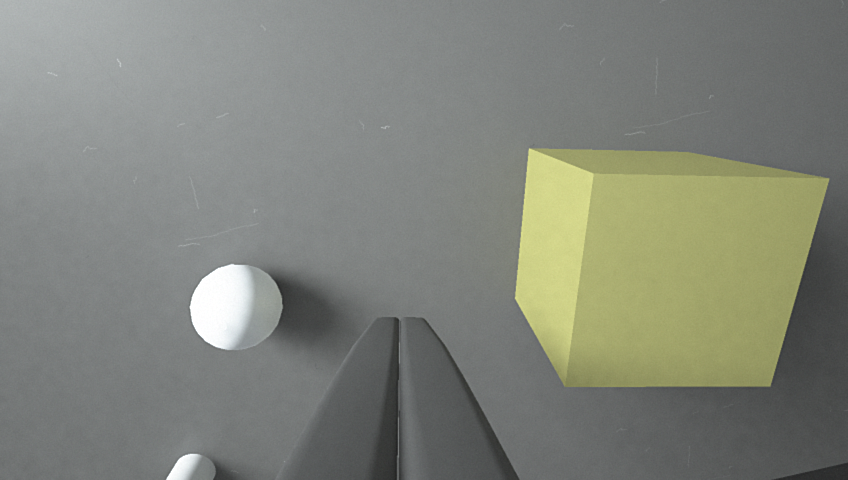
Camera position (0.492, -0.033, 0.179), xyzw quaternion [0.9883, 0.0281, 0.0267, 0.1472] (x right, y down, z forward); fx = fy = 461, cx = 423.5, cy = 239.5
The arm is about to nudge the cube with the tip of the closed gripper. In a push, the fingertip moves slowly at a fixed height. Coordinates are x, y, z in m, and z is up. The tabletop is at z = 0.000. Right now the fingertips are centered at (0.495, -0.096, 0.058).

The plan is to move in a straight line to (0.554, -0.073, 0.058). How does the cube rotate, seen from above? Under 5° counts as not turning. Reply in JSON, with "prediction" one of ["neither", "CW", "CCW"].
{"prediction": "CW"}

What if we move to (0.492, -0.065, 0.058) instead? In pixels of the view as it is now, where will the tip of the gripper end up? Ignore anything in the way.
(394, 222)
